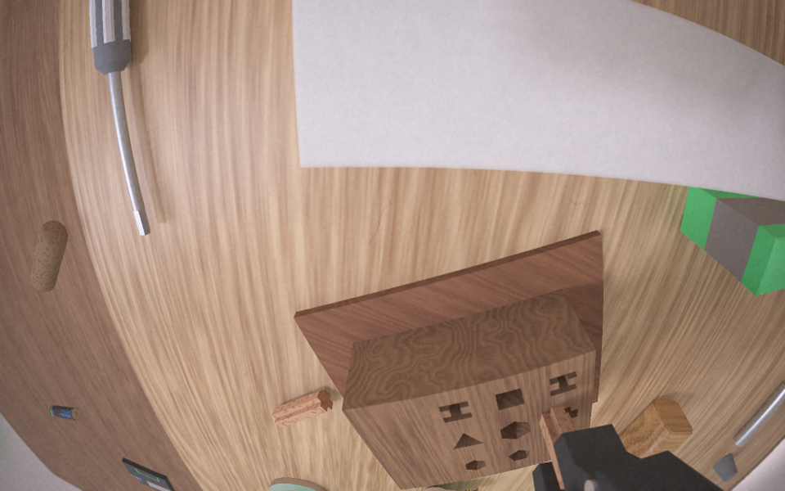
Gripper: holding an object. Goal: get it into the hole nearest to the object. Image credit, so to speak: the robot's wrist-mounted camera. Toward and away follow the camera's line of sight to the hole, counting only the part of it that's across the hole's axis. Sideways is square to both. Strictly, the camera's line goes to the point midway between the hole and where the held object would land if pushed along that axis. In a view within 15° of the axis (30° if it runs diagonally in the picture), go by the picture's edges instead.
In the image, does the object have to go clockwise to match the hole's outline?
No.
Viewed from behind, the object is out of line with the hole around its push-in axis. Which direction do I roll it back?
Counterclockwise
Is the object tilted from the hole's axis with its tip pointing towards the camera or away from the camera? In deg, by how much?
Away, 15 deg
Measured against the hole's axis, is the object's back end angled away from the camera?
No
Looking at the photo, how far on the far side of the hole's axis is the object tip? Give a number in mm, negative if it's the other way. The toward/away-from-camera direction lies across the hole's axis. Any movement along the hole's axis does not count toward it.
-4.3
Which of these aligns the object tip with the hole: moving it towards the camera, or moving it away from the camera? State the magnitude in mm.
Away, 4.3 mm
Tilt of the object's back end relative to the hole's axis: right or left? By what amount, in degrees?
Right, 3 deg
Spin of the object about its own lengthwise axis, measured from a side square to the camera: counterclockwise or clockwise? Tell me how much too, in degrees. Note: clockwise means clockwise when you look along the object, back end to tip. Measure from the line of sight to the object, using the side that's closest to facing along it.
Clockwise, 30 deg
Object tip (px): (554, 418)
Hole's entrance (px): (563, 417)
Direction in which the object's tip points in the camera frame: [0.11, -0.22, 0.97]
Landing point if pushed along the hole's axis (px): (552, 414)
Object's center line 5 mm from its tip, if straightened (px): (557, 429)
